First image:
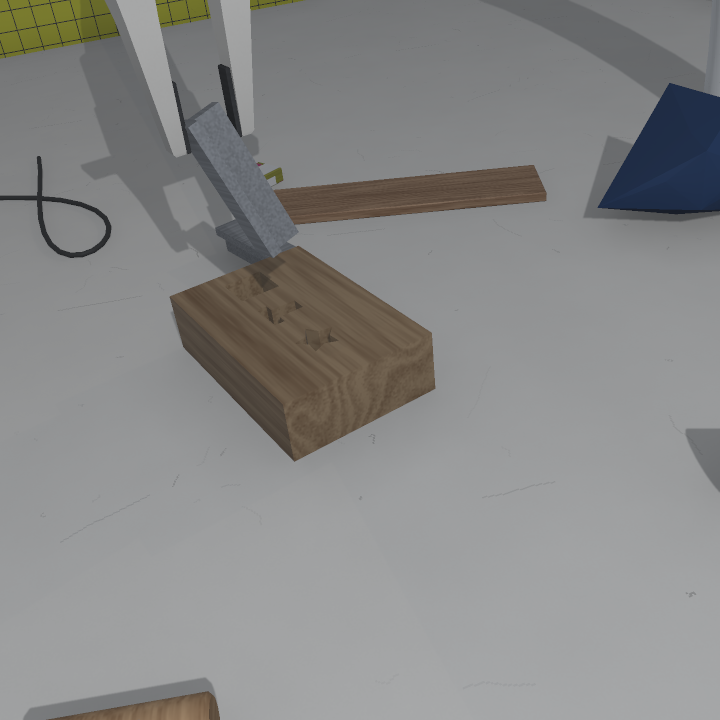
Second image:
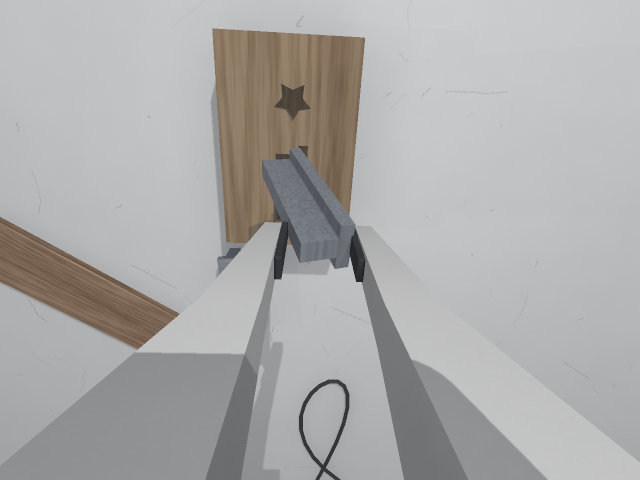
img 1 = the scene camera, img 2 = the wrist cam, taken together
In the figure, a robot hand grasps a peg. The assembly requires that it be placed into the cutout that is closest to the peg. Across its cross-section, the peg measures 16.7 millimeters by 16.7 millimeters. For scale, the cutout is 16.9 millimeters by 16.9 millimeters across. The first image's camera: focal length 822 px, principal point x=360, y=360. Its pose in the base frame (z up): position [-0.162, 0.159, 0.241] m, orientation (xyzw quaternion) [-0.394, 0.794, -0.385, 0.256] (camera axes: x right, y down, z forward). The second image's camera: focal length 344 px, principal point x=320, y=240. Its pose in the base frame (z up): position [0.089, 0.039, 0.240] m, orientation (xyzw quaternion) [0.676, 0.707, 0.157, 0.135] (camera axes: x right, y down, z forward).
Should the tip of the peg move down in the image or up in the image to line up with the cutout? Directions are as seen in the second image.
down
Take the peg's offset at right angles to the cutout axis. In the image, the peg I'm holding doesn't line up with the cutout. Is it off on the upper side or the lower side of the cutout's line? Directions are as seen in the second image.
upper
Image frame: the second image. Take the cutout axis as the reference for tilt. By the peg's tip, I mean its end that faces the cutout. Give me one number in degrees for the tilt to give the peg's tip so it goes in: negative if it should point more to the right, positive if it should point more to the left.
-17°
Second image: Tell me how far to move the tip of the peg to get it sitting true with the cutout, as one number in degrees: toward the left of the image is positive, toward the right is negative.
-17°
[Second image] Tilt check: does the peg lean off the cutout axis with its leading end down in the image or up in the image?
up
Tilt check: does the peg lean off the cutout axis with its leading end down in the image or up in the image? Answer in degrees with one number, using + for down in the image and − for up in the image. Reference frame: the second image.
-13
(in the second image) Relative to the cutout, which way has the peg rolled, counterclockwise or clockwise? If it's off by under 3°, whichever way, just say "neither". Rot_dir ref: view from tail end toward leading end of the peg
neither
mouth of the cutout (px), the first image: x=282, y=310
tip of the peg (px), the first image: x=280, y=242
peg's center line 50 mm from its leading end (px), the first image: x=214, y=139
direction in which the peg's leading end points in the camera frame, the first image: [0.46, 0.73, 0.51]
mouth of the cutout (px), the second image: x=291, y=161
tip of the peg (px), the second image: x=281, y=167
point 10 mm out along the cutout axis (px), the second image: x=290, y=165
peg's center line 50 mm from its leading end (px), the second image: x=315, y=229
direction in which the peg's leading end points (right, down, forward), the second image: [-0.31, -0.57, 0.76]
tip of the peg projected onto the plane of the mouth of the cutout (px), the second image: x=286, y=153
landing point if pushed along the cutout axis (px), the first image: x=292, y=311
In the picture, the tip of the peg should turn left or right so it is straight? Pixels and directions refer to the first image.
left
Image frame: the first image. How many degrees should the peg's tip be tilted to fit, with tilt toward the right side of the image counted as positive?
-21°
